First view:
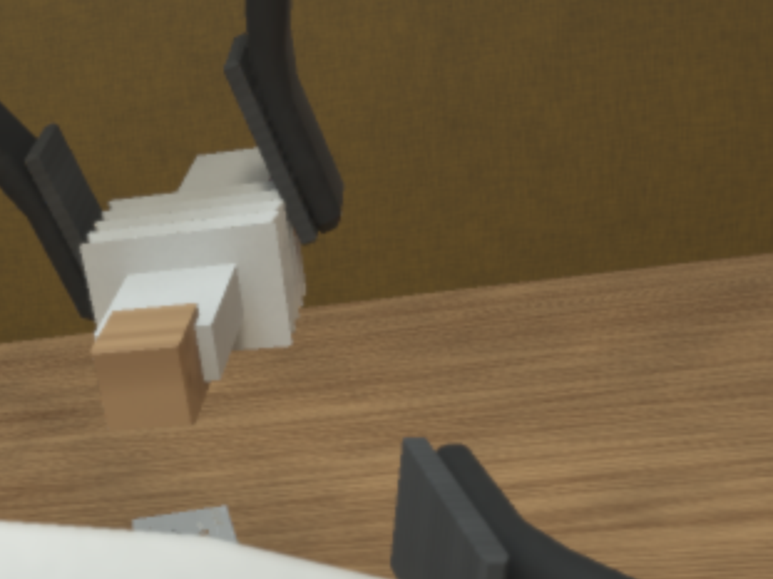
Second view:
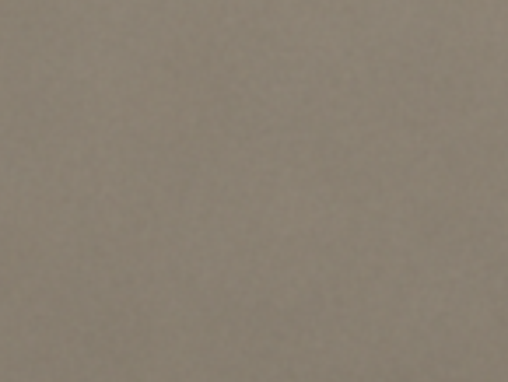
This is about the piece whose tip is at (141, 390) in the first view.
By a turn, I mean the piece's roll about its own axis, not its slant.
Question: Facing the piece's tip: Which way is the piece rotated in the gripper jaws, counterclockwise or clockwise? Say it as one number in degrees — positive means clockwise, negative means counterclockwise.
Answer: +15
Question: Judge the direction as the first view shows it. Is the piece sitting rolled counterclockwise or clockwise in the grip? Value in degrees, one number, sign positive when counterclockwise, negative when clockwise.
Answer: -15
